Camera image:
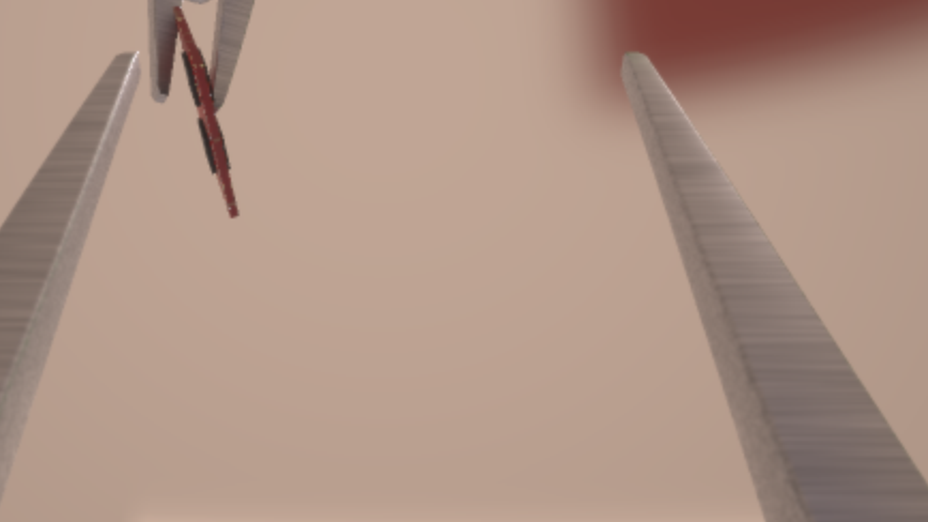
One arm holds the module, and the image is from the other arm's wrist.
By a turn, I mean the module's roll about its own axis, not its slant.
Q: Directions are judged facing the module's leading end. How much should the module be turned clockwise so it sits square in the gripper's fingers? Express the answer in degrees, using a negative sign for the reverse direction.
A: +31
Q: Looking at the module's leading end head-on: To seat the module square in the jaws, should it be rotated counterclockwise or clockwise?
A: Clockwise
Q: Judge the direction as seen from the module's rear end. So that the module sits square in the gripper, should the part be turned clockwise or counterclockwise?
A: Counterclockwise
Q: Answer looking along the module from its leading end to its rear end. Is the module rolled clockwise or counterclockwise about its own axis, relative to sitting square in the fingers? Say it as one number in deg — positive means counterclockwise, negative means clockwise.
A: +31
